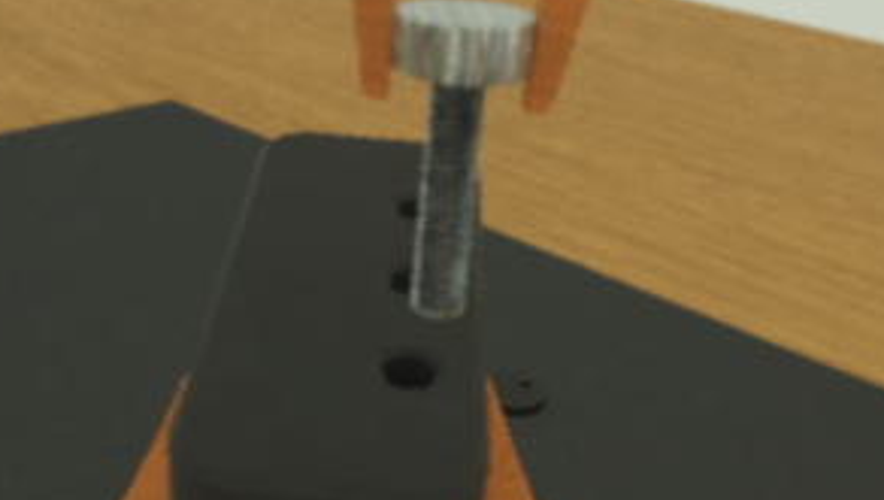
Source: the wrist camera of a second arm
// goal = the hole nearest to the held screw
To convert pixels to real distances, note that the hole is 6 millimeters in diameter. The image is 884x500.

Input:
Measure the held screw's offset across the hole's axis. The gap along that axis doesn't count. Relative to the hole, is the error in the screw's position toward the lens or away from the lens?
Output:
Toward the lens

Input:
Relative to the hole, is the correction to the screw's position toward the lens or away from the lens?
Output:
Away from the lens

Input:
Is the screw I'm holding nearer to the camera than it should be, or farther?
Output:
It's nearer than it should be.

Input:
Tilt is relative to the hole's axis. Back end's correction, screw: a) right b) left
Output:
a

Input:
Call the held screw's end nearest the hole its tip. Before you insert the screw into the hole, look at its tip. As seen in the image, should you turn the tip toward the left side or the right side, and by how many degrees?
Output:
The left side, 2 degrees

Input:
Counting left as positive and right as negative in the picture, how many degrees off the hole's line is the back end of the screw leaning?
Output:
2°

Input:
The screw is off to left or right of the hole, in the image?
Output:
Right

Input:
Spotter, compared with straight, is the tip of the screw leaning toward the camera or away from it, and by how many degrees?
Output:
Toward the camera, 8°

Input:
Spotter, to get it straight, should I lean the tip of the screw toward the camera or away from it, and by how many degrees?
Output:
Away from the camera, 8°
